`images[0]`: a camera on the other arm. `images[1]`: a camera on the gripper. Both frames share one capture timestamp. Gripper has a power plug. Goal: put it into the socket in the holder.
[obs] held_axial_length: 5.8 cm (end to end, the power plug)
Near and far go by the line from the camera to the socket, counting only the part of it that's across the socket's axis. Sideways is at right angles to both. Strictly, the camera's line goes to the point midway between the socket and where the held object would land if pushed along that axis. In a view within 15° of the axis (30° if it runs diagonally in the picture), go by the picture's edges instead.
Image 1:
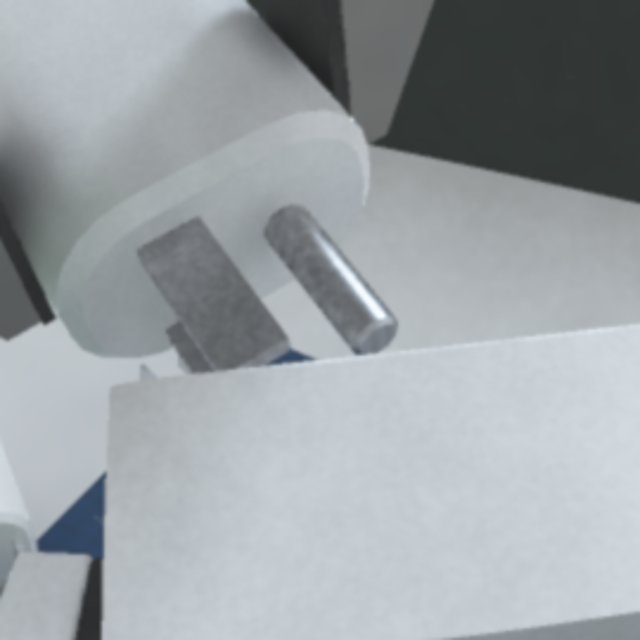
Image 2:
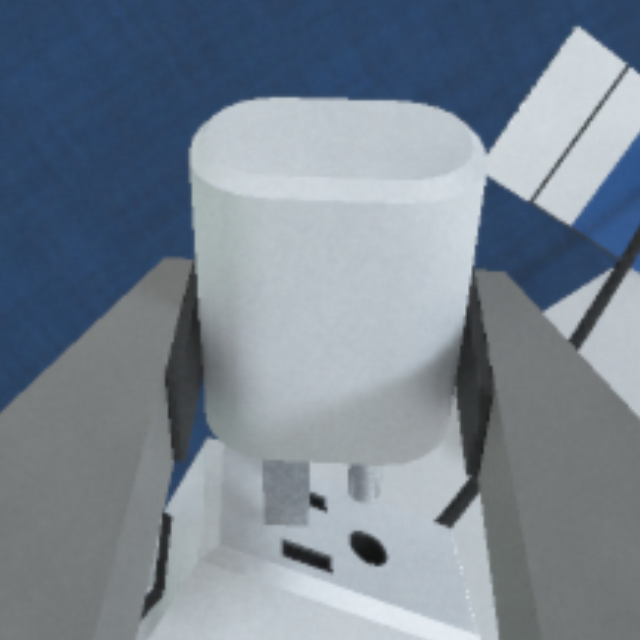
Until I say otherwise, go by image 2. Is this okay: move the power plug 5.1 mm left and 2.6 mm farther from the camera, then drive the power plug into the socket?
No. That move goes the wrong way. Tilt the power plug's back end 20.6 degrees right and 19.5 degrees farther from the camera, pivoting on its leading end. Roll it 3.6 degrees counterclockwise, as seen from its back end. Shift the power plug 5.1 mm right and 2.6 mm farther from the camera. Then push it straight in.
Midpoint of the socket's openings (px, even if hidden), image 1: (397, 432)
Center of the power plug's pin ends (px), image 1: (321, 374)
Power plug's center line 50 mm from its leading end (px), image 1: (82, 48)
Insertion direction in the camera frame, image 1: [0.13, 0.73, -0.67]
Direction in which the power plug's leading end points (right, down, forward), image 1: [0.57, 0.67, -0.47]
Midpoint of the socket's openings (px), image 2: (334, 535)
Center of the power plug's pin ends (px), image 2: (323, 490)
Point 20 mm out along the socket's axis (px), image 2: (401, 442)
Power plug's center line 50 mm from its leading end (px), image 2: (335, 197)
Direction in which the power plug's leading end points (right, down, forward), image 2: [0.00, 0.81, 0.59]
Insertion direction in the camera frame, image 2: [-0.46, 0.78, 0.42]
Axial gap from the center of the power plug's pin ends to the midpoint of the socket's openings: 7.1 mm
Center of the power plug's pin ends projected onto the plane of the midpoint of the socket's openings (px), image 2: (301, 523)
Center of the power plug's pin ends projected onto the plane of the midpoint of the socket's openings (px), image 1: (327, 440)
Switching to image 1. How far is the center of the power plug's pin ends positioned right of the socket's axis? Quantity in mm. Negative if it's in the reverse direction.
-5.7
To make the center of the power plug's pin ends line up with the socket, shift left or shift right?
Right
